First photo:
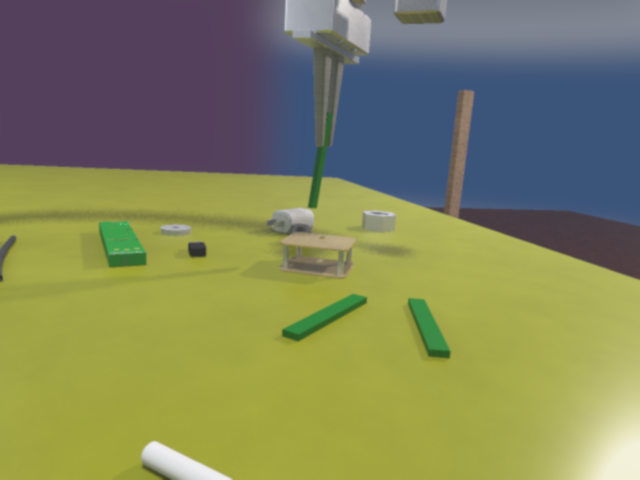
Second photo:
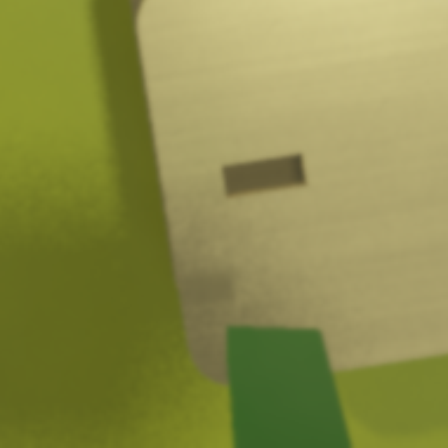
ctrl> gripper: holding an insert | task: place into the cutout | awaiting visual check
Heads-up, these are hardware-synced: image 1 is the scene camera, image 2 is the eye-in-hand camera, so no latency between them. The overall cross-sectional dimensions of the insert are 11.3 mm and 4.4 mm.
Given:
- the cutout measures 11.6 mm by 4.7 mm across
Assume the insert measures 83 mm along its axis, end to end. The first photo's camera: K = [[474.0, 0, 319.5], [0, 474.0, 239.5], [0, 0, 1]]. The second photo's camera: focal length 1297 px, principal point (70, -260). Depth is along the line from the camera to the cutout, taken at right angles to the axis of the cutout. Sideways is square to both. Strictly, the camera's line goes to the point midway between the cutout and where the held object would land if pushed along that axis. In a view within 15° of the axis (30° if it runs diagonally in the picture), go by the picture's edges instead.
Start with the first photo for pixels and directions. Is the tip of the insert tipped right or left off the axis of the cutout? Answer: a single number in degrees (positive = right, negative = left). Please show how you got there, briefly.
Tip at (312, 207)
50 mm back along its center line: (321, 151)
If it were straight, that would be at (315, 150)
The difference has a component of 6.0 px right
At about 1.15 px/mm, that's 6.0 / 1.15 = 5.2 mm
Its tail end leans asin(5.2 / 50) = 6° that way, so its tip points left
Answer: -6
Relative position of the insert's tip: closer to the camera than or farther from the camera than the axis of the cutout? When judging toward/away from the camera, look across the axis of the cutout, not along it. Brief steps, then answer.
The first photo: tip at (312, 207), cutout at (322, 237)
The second photo: tip at (273, 345), cutout at (264, 175)
Let g be the gap along the axis, d the offset away from the first photo's camera, and s the offset to the right in the first photo
s ≈ -10.4 mm
In the first photo it looks 25.7 mm out along the axis: 0.98 g + 0.21 d = 25.7
In the second photo it looks -7.3 mm across the axis (right is positive): -1.0 d + 0.04 s = -7.3
Solving: g = 24.7 mm, d = 6.9 mm
Answer: Farther
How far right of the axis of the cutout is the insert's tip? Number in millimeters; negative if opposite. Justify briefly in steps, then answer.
Tip at (312, 207), cutout at (322, 237)
Gap along the axis ≈ 24.9 mm
Pushed straight in, it lands at (310, 235)
Its miss has a component of 11.6 px left
Scale that way ≈ 1.12 px/mm
Offset = 11.6 / 1.12 = 10.4 mm
Answer: -10.4
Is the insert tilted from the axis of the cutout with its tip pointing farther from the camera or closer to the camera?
Closer
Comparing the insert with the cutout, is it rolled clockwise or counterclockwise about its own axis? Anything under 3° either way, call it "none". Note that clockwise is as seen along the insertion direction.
Clockwise
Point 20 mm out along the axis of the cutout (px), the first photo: (323, 215)
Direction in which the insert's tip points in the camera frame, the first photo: [-0.17, 0.97, 0.16]
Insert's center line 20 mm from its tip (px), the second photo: (286, 418)
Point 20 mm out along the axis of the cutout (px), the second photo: (288, 229)
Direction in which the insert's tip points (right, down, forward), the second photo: [0.09, 0.08, 0.99]
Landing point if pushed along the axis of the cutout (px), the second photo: (246, 262)
